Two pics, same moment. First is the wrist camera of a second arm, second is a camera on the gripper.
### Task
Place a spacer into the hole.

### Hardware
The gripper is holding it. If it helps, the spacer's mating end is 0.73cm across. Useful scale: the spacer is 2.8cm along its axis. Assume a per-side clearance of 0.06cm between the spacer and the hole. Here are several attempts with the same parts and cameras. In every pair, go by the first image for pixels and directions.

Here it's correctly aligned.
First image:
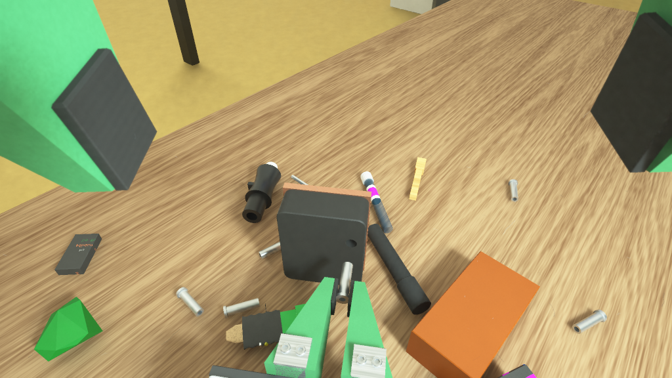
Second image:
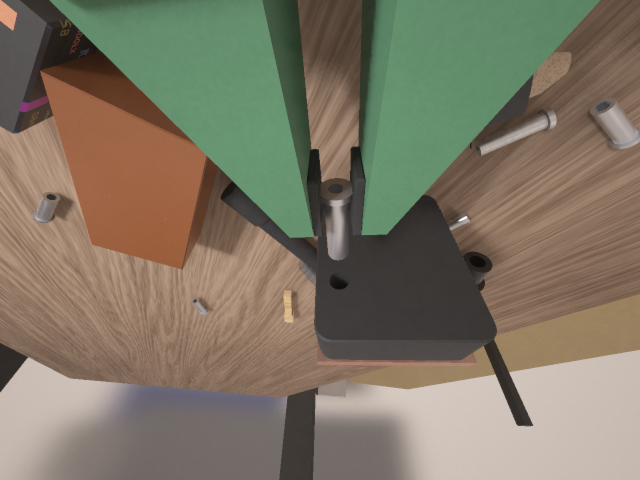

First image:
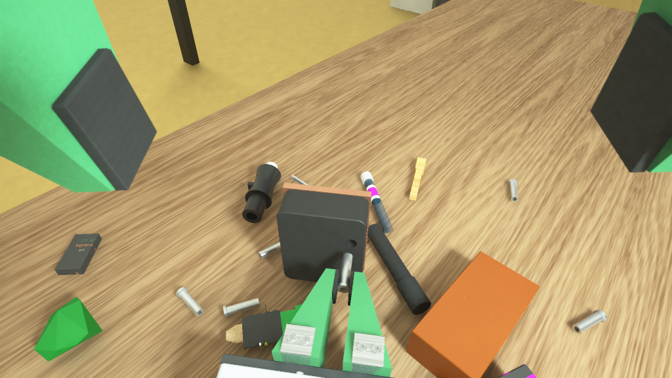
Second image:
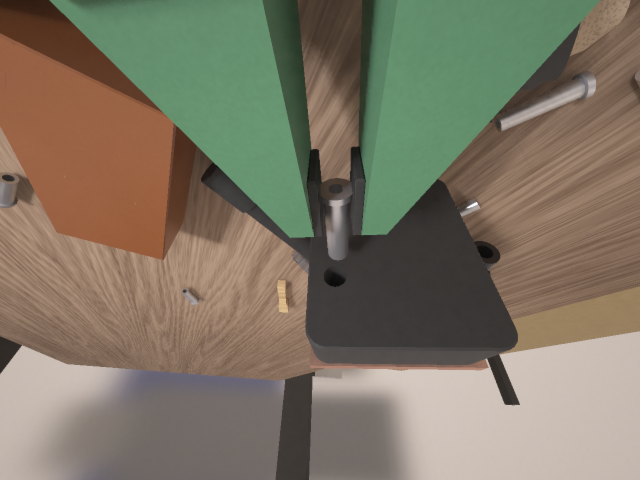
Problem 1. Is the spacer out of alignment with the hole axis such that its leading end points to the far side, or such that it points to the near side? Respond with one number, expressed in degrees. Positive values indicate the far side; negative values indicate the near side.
-3
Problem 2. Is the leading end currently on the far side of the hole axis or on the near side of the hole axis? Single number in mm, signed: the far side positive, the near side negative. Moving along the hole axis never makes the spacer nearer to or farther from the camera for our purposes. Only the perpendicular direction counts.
+6.0
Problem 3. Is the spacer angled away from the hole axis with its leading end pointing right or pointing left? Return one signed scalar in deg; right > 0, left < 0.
-1
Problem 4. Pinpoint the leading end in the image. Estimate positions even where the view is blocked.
[347, 255]
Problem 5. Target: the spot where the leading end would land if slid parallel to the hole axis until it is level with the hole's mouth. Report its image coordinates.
[349, 248]
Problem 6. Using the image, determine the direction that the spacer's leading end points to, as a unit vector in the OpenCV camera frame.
[0.14, -0.70, 0.70]

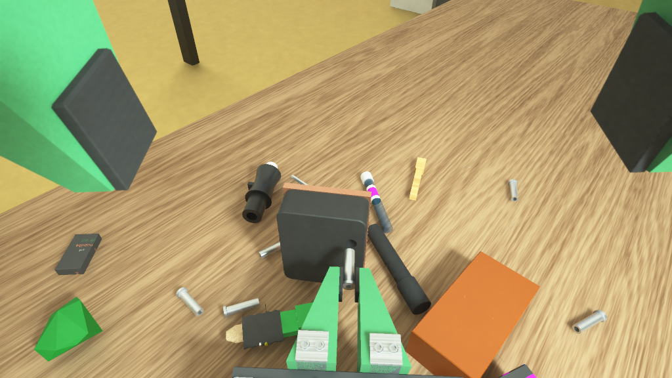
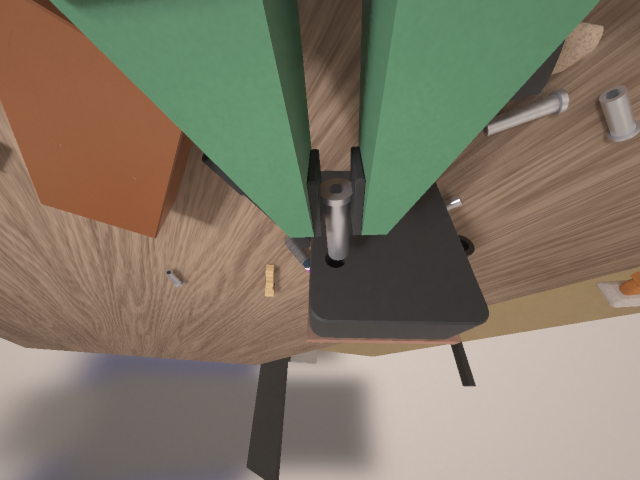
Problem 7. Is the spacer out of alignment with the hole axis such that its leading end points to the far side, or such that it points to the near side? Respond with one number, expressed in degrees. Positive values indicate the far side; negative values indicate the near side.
-6
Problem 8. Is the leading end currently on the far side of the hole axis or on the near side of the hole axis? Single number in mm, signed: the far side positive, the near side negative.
-2.9
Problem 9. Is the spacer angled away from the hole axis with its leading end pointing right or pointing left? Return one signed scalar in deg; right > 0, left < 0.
-7
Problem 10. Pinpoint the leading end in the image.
[349, 251]
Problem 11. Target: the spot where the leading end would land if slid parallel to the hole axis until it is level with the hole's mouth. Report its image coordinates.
[351, 240]
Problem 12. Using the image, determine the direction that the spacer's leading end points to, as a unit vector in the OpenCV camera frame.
[0.04, -0.74, 0.67]

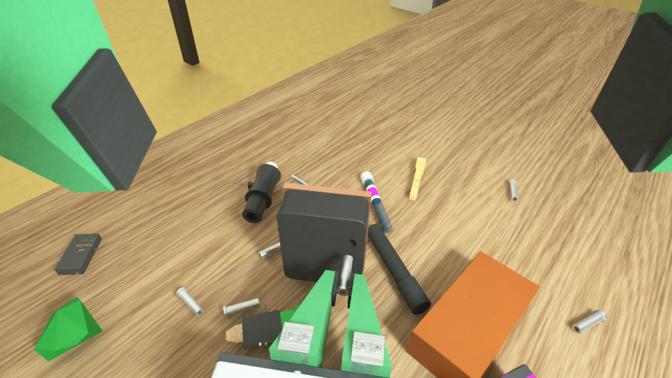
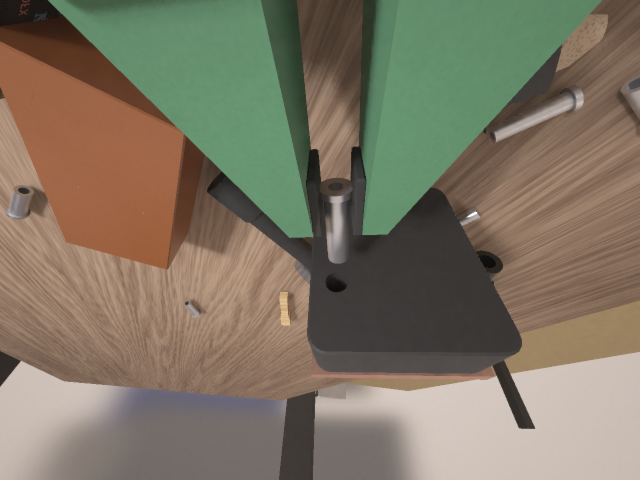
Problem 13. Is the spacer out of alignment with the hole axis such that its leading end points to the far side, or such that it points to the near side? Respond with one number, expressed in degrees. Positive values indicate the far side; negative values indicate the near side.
-6
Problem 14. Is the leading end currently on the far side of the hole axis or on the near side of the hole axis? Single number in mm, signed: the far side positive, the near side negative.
+4.9
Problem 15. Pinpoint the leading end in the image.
[348, 257]
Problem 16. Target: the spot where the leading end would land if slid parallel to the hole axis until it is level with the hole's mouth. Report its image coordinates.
[349, 247]
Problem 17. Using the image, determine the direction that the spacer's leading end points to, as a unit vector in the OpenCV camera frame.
[0.15, -0.73, 0.67]

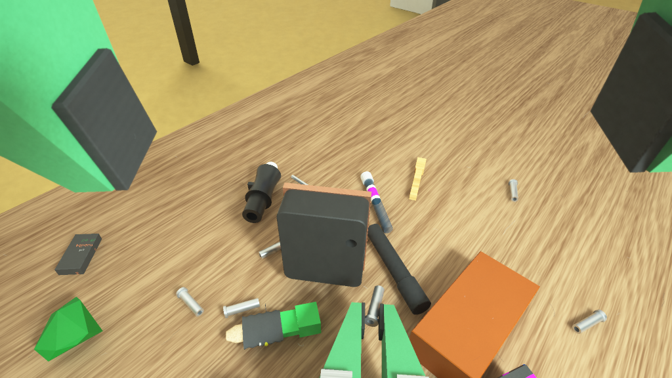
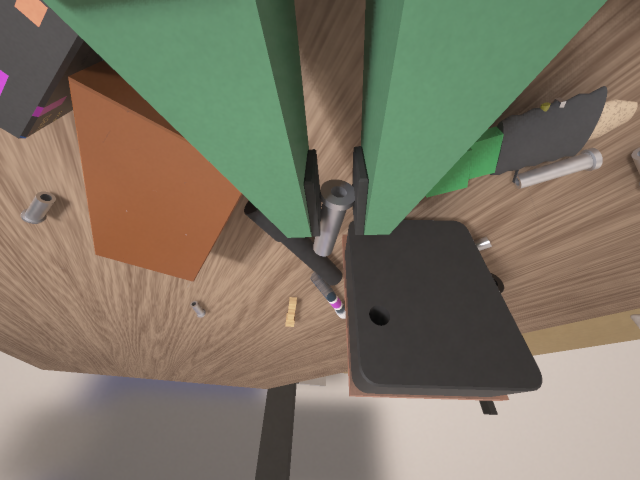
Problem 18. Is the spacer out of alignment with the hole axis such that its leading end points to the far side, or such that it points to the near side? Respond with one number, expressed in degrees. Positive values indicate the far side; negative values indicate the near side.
+4
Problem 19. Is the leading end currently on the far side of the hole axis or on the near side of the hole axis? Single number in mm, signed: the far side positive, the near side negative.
+14.6
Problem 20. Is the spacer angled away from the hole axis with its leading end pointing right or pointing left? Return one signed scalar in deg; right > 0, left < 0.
+8
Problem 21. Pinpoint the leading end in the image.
[379, 288]
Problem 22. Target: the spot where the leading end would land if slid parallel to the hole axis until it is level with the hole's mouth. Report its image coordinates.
[381, 260]
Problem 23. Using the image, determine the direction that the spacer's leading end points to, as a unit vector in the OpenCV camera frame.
[0.28, -0.59, 0.76]
